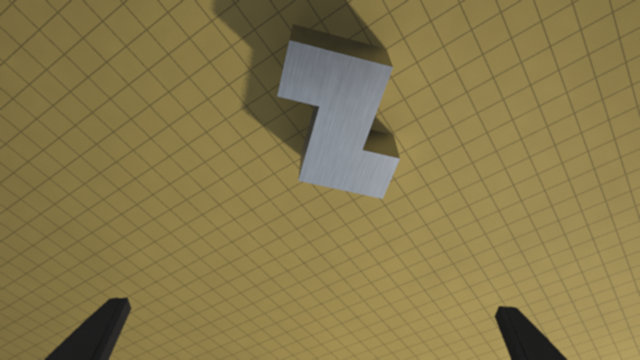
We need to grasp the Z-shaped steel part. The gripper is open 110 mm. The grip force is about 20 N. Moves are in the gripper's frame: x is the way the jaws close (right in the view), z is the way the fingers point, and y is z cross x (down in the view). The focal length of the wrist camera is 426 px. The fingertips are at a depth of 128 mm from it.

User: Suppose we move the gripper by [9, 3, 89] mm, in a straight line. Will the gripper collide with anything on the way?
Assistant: No

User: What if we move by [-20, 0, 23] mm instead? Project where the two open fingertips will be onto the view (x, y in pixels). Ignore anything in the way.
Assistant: [95, 246] and [415, 254]

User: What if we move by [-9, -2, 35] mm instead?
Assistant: [140, 220] and [442, 227]

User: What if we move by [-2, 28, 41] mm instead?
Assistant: [178, 265] and [441, 271]

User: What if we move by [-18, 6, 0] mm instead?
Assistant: [75, 314] and [431, 322]
